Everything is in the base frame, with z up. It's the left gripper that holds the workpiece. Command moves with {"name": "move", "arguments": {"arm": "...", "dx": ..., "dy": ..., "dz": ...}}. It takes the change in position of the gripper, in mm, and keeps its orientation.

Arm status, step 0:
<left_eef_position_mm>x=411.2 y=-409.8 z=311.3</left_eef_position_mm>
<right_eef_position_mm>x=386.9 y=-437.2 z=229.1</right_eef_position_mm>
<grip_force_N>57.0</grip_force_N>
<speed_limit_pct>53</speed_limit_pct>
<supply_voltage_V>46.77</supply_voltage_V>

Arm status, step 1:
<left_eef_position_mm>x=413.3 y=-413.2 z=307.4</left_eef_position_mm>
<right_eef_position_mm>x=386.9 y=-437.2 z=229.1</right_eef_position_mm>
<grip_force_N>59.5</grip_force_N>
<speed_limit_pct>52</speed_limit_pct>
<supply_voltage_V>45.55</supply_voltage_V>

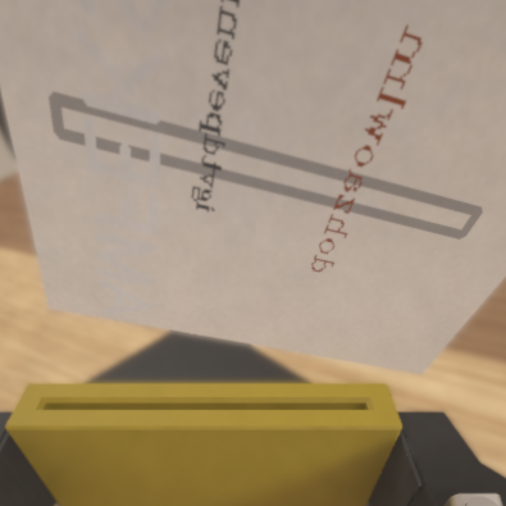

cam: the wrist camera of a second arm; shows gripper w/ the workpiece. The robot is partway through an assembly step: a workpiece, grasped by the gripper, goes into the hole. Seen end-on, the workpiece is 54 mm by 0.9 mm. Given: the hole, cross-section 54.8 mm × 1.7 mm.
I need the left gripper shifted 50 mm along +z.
{"name": "move", "arguments": {"arm": "left", "dx": 0.0, "dy": 0.0, "dz": 50.0}}
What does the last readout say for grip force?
59.5 N
